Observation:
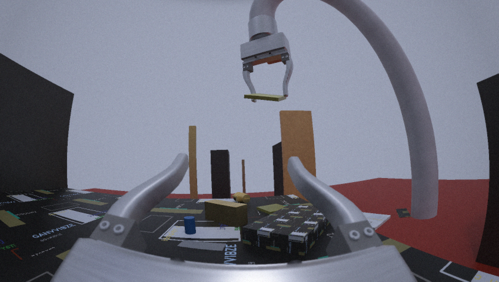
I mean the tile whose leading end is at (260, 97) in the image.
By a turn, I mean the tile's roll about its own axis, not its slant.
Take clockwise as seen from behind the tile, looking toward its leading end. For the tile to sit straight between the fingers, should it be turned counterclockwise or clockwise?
Clockwise
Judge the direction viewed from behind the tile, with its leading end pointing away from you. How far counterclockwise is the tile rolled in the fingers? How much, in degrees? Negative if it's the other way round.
15
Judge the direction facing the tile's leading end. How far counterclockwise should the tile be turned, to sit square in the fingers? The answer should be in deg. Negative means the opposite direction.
15
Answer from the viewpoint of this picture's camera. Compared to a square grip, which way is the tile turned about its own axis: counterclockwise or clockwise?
Clockwise
